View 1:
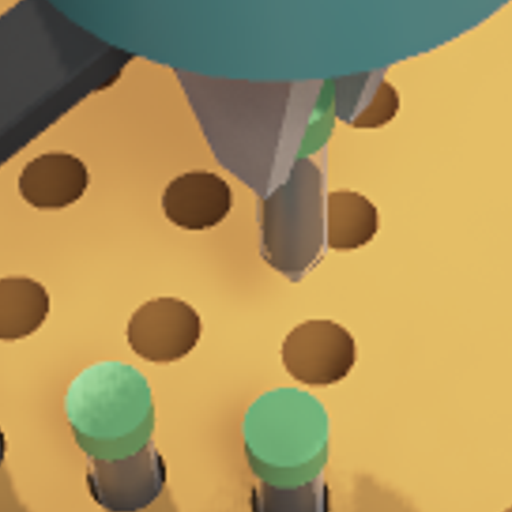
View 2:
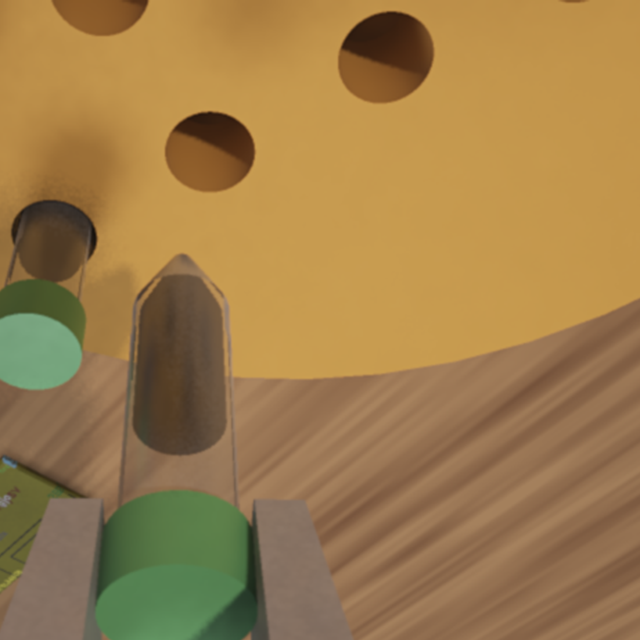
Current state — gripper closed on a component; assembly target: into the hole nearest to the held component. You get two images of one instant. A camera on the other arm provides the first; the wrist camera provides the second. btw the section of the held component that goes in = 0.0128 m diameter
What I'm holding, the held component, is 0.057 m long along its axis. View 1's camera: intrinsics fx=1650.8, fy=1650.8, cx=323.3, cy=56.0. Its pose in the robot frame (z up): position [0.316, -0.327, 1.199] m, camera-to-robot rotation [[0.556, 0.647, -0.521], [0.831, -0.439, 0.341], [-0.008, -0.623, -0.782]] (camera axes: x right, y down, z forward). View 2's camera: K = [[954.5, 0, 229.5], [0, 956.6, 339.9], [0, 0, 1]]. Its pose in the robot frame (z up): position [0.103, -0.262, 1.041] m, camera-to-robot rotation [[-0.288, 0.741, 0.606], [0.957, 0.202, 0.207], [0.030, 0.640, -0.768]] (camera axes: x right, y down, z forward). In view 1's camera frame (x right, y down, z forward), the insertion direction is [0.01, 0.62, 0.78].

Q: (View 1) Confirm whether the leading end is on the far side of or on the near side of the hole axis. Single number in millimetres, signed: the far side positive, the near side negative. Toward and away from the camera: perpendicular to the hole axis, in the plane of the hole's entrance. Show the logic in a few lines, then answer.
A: View 1: leading end at [294, 275], hole at [318, 352]
View 2: leading end at [181, 262], hole at [210, 153]
Let g be the gap along the axis, d the offset away from view 1's camera, and s the offset to the right in view 1
s ≈ -4.2 mm
In view 1 it looks 14.3 mm out along the axis: 0.48 g + 0.88 d + 0.01 s = 14.3
In view 2 it looks 15.0 mm out along the axis: 0.48 g - 0.57 d + 0.66 s = 15.0
Solving: g = 34.2 mm, d = -2.4 mm
=> -2.4

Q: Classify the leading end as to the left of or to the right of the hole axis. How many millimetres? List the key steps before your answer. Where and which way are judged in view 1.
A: Leading end at [294, 275], hole at [318, 352]
Gap along the axis ≈ 34.3 mm
Pushed straight in, it lands at [298, 362]
Its miss has a component of 20.5 px left
Scale that way ≈ 4.89 px/mm
Offset = 20.5 / 4.89 = 4.2 mm
=> 4.2 mm left
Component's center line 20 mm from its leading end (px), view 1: [292, 217]
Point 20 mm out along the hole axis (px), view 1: [317, 302]
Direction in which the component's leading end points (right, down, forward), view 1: [0.01, 0.62, 0.78]
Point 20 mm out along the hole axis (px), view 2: [212, 217]
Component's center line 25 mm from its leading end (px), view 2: [180, 383]
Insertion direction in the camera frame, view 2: [-0.03, -0.64, 0.77]
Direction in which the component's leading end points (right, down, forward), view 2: [-0.03, -0.64, 0.77]
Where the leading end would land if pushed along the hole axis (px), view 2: [183, 144]
